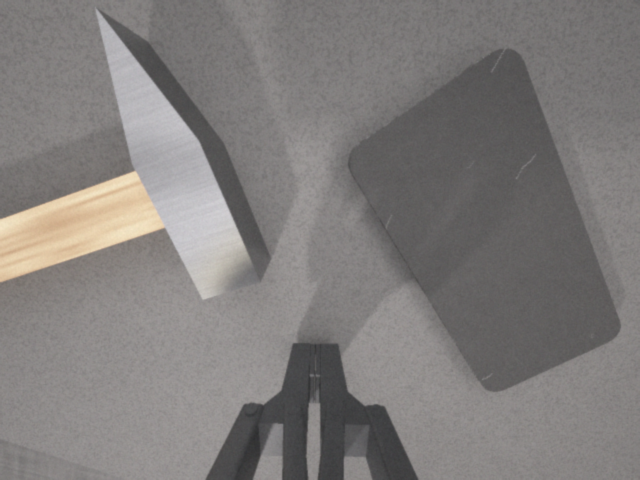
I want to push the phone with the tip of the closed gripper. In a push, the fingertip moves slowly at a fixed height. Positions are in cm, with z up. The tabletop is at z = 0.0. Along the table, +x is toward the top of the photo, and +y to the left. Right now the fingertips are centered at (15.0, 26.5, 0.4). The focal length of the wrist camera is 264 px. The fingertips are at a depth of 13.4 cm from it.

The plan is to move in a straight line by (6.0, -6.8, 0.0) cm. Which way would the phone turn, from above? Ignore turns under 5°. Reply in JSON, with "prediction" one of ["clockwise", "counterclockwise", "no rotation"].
{"prediction": "clockwise"}

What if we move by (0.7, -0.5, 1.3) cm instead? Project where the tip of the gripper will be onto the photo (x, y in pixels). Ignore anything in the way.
(325, 364)

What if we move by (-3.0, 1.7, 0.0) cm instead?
(284, 401)

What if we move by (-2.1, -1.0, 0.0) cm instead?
(333, 387)
